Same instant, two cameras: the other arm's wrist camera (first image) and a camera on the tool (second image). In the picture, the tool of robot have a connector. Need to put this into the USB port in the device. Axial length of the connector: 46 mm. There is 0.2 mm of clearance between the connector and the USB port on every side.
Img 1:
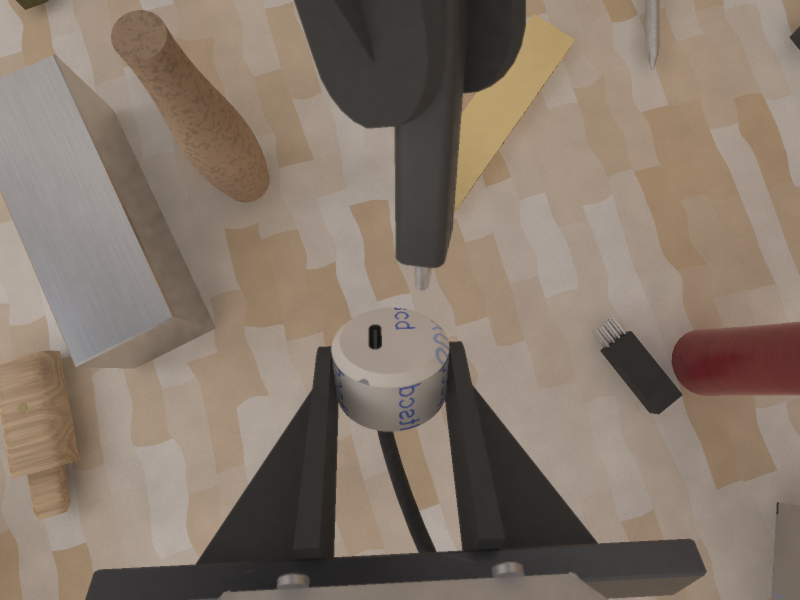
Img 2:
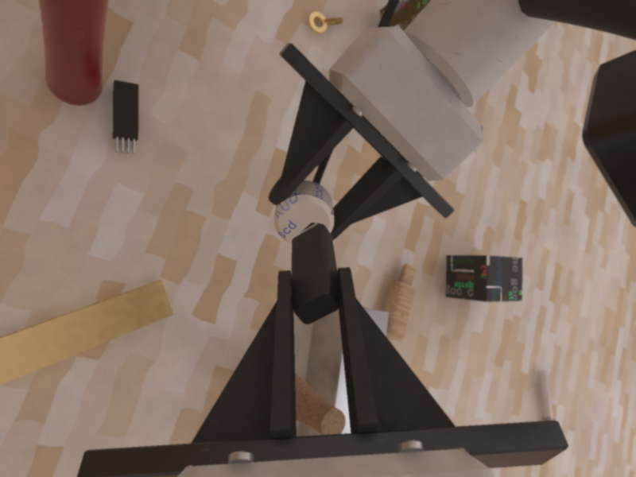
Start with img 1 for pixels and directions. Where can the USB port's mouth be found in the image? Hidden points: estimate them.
(375, 336)
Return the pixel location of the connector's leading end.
(424, 277)
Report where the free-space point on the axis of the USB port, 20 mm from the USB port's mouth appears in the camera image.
(371, 261)
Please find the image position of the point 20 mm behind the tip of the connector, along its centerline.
(427, 175)
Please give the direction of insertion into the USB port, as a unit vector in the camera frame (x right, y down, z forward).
[0.01, 0.80, 0.60]
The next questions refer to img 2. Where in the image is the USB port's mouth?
(308, 229)
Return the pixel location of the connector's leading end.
(311, 228)
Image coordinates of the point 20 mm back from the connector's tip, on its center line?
(313, 258)
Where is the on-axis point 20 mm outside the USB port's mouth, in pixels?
(307, 255)
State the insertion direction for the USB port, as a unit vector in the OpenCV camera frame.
[-0.01, -0.55, 0.83]
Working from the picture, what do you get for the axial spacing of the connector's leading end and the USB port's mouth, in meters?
0.0240 m
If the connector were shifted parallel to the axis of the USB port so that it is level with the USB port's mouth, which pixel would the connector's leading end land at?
(311, 198)
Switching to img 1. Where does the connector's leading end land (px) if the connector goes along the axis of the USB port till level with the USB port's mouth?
(421, 372)
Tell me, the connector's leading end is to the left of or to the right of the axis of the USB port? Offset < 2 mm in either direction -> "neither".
Right
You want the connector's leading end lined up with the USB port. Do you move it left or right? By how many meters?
Left, 0.0100 m
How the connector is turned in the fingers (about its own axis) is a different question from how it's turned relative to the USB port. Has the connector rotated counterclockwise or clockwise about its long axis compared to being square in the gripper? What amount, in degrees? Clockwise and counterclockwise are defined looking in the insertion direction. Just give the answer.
Counterclockwise, 30°
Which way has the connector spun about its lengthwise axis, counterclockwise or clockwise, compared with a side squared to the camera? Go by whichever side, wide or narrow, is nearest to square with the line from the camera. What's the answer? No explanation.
Clockwise
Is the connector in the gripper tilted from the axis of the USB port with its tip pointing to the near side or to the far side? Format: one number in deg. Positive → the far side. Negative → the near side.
3
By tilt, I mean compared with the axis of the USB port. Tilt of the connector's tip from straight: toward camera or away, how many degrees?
Away, 3°
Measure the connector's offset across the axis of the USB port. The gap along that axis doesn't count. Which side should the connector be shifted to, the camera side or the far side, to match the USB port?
The far side, 11.8 mm.
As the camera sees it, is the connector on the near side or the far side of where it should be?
the near side
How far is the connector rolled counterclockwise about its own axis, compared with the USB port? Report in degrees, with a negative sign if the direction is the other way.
-14
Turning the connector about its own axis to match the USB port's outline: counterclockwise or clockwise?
Counterclockwise
